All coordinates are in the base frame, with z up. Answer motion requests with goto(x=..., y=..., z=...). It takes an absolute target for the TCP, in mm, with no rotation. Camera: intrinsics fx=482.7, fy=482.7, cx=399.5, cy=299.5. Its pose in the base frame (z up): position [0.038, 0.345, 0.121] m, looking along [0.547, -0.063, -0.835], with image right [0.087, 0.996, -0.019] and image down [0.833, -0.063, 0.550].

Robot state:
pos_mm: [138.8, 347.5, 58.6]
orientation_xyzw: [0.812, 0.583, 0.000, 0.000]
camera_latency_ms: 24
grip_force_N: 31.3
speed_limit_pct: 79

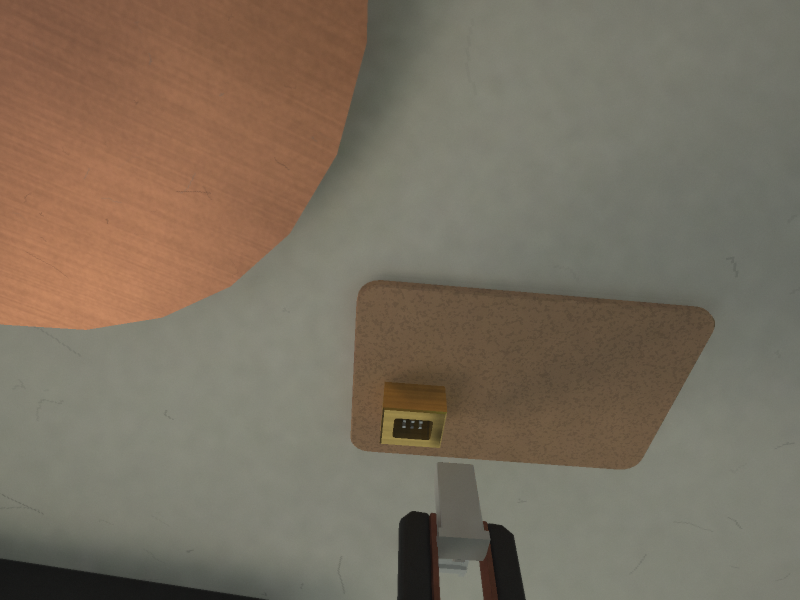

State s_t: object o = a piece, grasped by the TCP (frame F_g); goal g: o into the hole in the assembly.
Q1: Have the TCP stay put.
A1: goto(x=138.8, y=347.5, z=58.6)
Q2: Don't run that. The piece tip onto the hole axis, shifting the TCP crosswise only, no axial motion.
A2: goto(x=129.1, y=338.3, z=58.6)
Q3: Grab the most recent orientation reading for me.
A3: [0.812, 0.583, 0.000, 0.000]
